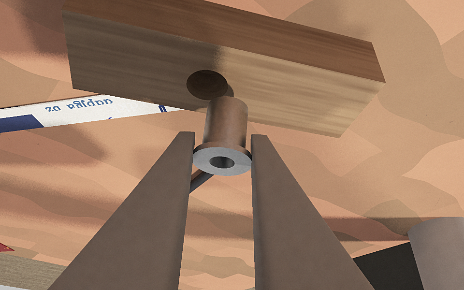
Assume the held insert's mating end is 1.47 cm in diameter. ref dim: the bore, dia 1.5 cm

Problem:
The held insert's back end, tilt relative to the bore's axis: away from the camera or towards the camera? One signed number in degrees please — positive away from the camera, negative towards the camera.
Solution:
+6

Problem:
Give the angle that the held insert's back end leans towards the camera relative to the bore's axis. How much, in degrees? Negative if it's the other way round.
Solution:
-6

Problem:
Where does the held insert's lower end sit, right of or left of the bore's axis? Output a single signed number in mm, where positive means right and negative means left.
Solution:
+8

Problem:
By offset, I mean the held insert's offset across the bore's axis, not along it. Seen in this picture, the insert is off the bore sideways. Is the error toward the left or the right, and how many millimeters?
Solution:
Toward the right, 8 mm

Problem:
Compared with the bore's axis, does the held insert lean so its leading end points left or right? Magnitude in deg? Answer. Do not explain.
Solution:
3° right

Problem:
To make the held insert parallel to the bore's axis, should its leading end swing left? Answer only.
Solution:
Yes

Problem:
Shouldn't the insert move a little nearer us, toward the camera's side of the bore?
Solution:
Yes

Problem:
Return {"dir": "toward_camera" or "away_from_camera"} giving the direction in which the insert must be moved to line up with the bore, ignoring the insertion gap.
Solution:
{"dir": "toward_camera"}

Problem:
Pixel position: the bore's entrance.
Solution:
[207, 85]

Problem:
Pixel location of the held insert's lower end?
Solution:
[227, 109]

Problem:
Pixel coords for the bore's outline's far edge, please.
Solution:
[206, 100]

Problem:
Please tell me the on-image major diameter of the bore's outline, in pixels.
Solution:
42

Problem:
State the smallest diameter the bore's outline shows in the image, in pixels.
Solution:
30

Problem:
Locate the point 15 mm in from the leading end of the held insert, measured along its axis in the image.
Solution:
[223, 145]

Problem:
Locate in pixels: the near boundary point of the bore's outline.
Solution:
[207, 69]

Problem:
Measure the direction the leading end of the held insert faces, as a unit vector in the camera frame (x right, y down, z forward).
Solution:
[0.08, -0.86, 0.51]

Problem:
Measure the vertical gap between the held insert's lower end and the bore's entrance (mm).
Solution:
8

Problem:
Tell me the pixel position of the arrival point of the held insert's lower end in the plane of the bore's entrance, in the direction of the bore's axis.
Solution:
[228, 93]

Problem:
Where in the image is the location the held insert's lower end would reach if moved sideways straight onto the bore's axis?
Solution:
[205, 101]
